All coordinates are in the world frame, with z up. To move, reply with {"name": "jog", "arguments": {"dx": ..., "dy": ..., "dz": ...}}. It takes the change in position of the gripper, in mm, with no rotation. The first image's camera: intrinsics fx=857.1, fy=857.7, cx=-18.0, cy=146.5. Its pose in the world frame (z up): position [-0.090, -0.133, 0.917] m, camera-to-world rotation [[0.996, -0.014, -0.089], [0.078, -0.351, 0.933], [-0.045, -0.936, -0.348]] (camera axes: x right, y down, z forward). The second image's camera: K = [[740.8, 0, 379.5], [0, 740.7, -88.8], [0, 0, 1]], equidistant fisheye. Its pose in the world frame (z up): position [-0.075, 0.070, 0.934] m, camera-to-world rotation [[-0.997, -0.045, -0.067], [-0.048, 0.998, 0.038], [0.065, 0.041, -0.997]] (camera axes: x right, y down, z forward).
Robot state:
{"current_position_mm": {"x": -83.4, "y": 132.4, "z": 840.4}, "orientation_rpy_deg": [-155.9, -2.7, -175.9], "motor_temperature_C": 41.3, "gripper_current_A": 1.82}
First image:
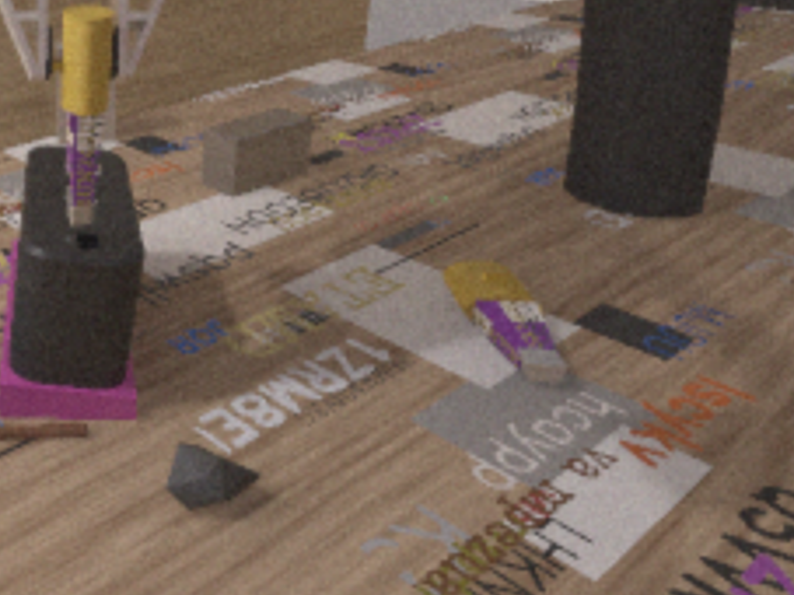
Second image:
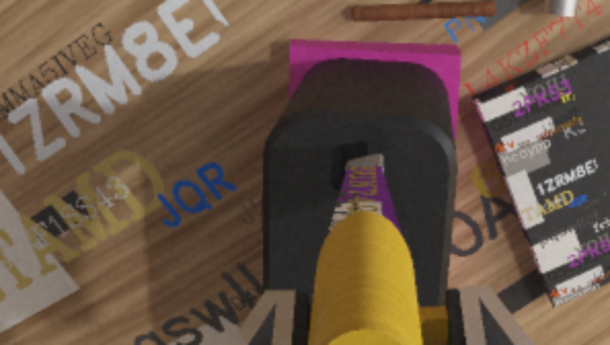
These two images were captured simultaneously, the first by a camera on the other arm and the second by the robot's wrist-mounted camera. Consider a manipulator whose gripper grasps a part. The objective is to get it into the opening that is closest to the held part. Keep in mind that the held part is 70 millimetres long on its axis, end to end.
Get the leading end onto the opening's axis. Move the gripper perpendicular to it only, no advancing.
{"name": "jog", "arguments": {"dx": 4.0, "dy": 1.0, "dz": -0.5}}
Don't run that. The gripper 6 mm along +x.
{"name": "jog", "arguments": {"dx": 6.0, "dy": 0.0, "dz": 0.0}}
